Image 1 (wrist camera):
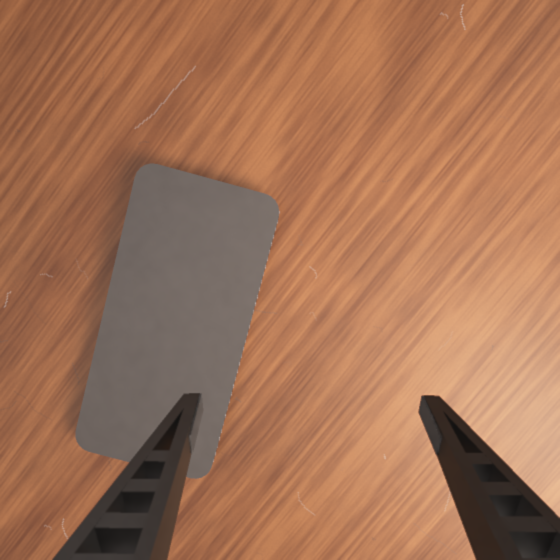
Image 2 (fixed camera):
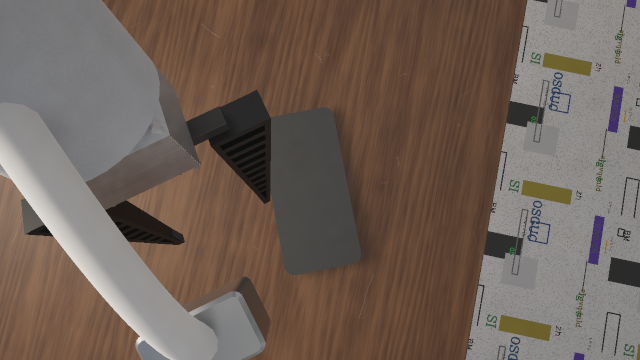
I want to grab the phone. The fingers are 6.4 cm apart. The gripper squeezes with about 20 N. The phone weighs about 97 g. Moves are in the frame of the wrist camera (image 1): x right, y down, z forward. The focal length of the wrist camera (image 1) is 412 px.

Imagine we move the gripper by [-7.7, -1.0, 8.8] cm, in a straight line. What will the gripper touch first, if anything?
Nothing
